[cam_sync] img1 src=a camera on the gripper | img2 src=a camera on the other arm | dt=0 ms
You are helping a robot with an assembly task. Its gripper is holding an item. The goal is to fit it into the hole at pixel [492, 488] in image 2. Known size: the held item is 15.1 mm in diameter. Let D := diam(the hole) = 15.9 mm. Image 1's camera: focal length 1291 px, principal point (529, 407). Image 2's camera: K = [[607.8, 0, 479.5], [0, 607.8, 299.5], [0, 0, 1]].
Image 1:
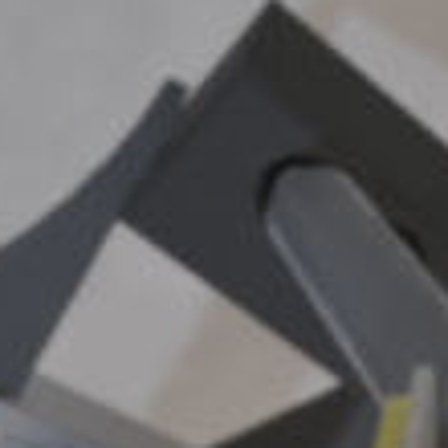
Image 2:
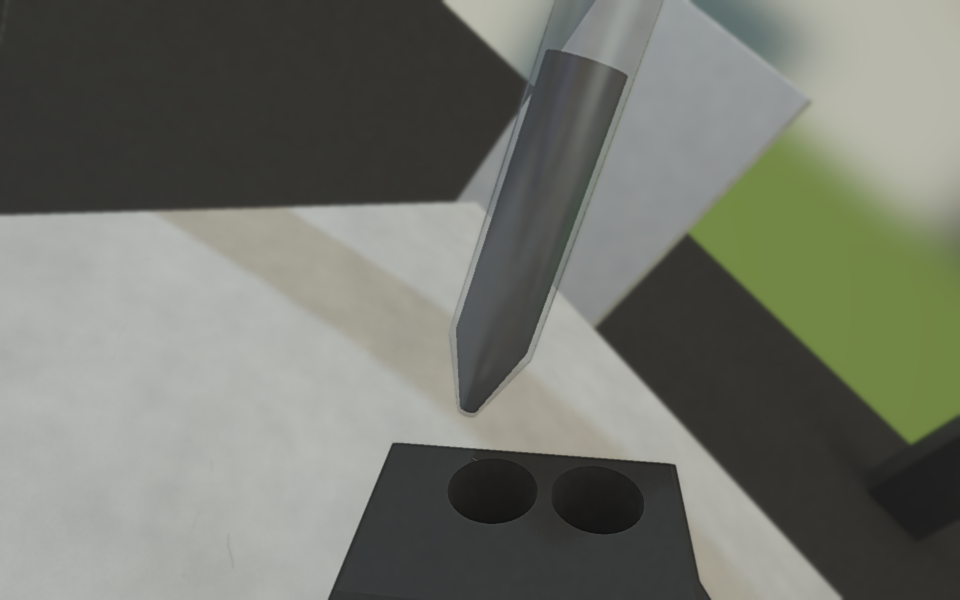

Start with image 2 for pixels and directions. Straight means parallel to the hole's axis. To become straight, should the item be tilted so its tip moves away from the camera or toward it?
It should be tilted so its tip moves away from the camera.

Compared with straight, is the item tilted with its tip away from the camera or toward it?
It's tilted with its tip toward the camera.

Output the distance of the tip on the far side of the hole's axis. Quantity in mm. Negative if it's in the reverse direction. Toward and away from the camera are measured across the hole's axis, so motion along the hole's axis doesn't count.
7

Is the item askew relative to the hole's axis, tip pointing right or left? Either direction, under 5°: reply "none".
left

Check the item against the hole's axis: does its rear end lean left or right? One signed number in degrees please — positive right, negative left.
19

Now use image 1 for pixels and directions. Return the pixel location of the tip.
(291, 180)

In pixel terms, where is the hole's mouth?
(300, 198)

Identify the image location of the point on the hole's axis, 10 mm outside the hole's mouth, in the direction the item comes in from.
(295, 220)

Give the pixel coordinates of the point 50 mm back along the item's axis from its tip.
(394, 323)

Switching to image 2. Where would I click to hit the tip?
(466, 412)

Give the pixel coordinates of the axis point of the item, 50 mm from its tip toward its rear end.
(562, 133)

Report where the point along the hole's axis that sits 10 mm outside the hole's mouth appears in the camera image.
(491, 444)

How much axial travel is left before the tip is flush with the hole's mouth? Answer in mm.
12 mm

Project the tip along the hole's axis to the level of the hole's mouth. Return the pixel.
(469, 464)

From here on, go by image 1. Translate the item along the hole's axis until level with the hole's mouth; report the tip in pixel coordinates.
(298, 156)
